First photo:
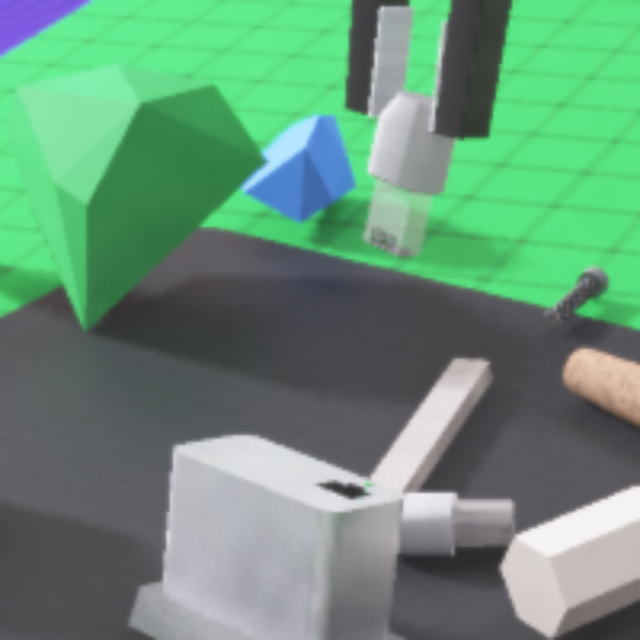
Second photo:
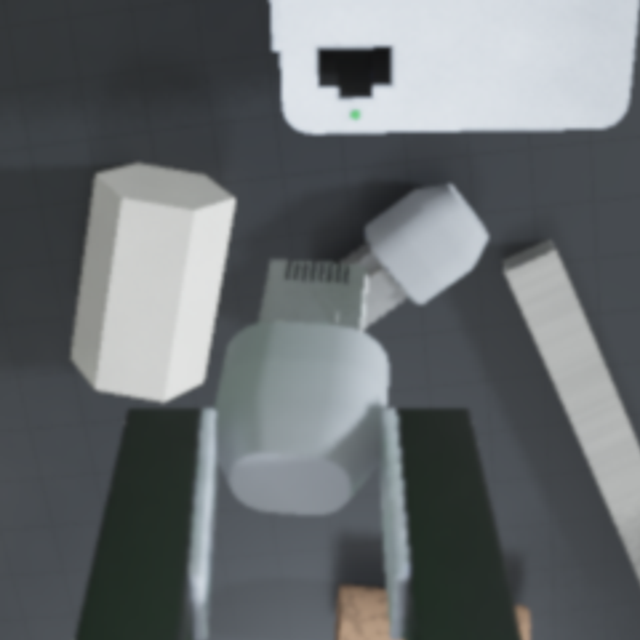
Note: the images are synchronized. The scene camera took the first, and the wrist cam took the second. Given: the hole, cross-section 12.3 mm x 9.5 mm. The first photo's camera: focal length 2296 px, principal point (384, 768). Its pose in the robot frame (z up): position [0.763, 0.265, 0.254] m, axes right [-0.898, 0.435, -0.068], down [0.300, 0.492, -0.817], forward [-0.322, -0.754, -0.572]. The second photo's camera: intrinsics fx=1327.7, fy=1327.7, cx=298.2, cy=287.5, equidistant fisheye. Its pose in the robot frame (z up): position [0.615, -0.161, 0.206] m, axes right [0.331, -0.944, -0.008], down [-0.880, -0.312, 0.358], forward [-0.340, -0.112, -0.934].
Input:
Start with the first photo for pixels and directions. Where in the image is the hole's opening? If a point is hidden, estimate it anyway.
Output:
(343, 490)
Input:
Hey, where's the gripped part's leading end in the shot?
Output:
(390, 248)
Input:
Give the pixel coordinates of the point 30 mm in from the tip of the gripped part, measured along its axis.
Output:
(420, 115)
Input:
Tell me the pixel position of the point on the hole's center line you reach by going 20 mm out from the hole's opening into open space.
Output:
(352, 408)
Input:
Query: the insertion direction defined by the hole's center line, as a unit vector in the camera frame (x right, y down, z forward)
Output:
[-0.11, 0.91, 0.40]
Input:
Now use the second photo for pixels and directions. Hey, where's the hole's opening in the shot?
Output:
(355, 66)
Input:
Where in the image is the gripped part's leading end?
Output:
(318, 282)
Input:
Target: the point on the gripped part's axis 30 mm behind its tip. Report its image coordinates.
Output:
(293, 460)
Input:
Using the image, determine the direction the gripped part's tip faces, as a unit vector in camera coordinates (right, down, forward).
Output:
[0.10, -0.62, 0.78]
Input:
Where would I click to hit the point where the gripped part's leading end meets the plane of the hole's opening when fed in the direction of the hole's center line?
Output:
(314, 65)
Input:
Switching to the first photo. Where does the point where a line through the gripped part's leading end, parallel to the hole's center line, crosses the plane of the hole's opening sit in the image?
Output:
(362, 498)
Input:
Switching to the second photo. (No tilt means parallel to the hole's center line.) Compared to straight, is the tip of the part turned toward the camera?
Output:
Yes
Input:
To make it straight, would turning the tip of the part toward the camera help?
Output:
No
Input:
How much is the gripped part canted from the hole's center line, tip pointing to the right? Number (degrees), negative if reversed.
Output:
6
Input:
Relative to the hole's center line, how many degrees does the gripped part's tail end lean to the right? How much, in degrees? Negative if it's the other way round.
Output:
-6
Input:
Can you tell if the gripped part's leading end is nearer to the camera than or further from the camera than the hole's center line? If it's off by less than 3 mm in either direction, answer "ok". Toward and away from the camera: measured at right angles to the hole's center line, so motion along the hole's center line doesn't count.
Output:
ok
